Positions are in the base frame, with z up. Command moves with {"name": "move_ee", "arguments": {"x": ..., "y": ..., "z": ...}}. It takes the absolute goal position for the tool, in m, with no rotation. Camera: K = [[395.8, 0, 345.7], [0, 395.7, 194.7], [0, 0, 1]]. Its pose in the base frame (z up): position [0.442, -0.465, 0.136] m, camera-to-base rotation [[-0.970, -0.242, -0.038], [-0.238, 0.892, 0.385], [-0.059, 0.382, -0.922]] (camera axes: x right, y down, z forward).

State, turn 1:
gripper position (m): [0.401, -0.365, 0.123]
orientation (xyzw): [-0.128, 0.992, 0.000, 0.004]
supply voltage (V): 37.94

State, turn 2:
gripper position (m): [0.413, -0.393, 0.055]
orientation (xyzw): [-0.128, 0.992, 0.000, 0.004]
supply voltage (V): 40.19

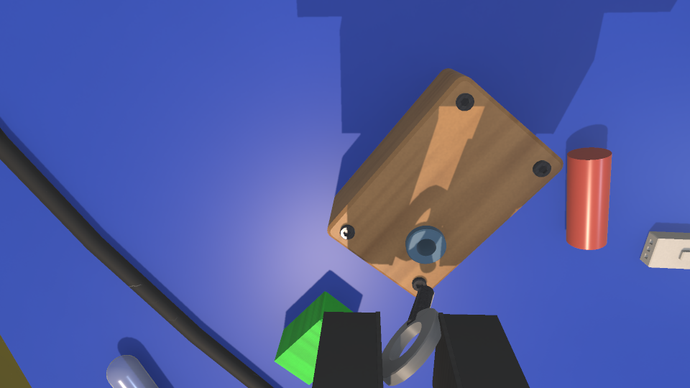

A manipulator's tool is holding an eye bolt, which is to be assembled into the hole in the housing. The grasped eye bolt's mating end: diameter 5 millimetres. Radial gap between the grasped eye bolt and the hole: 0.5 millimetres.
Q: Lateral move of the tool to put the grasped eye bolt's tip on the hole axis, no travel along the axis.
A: {"name": "move_ee", "arguments": {"x": 0.417, "y": -0.406, "z": 0.055}}

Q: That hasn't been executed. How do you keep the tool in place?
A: {"name": "move_ee", "arguments": {"x": 0.413, "y": -0.393, "z": 0.055}}
